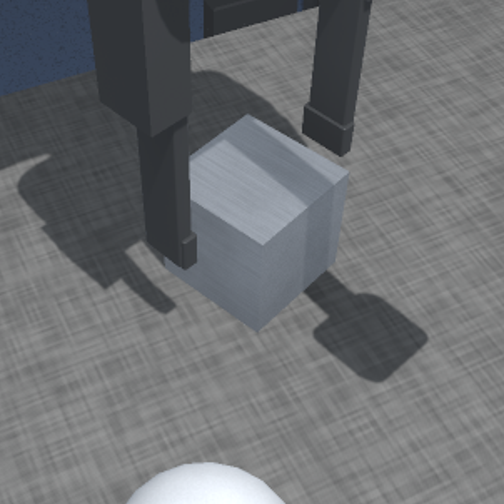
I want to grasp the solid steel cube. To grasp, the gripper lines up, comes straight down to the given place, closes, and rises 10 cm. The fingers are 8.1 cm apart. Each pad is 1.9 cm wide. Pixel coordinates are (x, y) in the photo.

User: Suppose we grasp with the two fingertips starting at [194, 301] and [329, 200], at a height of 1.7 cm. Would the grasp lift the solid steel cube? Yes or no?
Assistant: Yes
